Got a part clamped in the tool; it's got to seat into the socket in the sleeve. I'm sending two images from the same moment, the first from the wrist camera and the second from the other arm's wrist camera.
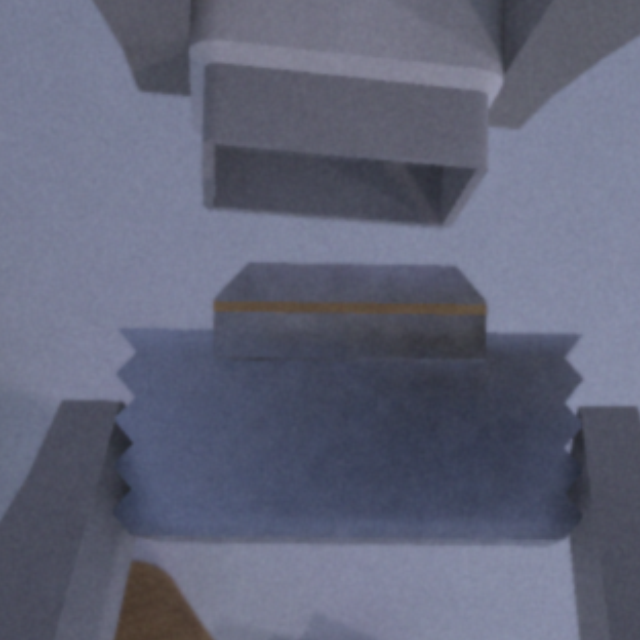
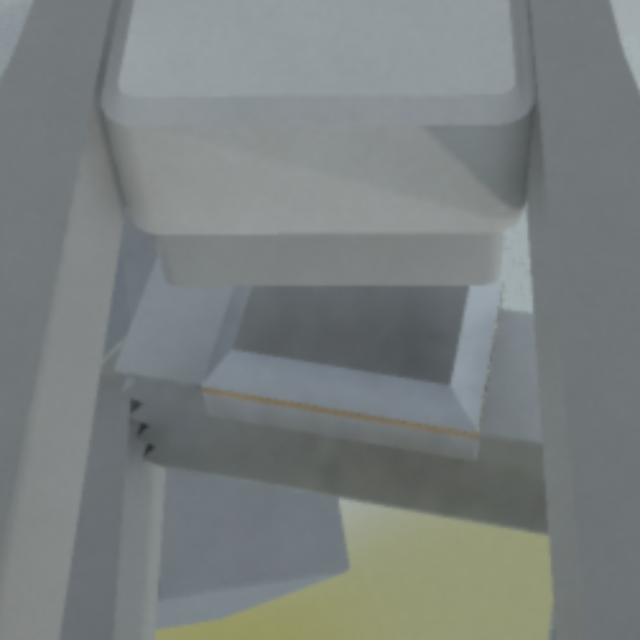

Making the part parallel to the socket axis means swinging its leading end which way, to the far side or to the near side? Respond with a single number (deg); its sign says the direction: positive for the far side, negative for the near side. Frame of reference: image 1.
0
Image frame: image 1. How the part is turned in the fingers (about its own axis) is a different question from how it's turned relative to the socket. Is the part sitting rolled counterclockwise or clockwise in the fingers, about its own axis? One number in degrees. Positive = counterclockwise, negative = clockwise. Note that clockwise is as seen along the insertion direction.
0
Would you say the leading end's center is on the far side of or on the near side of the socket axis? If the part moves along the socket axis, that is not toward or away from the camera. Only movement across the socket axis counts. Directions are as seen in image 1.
near side
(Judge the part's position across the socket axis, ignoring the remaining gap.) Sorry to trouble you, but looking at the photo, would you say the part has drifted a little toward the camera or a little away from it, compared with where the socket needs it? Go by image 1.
toward
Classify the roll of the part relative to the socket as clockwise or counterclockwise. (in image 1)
counterclockwise
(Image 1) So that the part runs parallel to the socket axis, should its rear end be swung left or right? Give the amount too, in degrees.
0°
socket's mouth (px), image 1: (339,188)
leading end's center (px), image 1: (356,283)
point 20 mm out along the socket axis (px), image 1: (335,368)
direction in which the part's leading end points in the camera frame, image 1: [0.01, -1.00, 0.09]
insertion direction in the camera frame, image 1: [0.01, -1.00, 0.09]
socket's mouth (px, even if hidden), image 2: (335,194)
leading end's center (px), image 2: (355,307)
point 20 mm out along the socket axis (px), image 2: (344,317)
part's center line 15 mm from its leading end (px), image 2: (360,389)
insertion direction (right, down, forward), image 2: [-0.01, -0.68, -0.73]
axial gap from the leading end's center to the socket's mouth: 11.8 mm
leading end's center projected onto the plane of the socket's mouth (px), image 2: (350,232)
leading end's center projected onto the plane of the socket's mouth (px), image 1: (358,174)
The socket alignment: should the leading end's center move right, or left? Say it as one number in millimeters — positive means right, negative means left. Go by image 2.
-1.1
